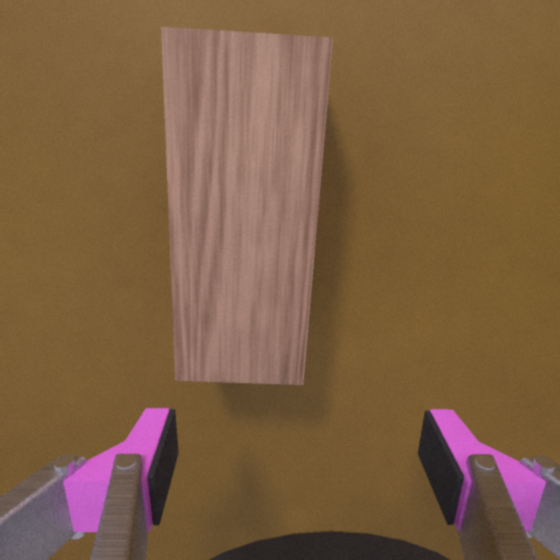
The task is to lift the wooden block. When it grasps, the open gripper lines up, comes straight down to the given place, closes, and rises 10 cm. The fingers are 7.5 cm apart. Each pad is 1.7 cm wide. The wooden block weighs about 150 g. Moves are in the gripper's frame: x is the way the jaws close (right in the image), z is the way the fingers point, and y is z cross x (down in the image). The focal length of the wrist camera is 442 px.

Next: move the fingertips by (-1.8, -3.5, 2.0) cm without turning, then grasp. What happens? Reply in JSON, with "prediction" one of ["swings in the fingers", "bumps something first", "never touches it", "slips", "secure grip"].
{"prediction": "never touches it"}

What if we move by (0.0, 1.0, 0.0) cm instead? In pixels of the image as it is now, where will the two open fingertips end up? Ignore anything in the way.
(179, 456) and (416, 456)

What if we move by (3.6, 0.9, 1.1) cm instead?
(292, 429) and (511, 429)

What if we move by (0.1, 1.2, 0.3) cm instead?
(185, 455) and (417, 455)

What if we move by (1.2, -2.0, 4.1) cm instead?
(227, 312) and (425, 314)
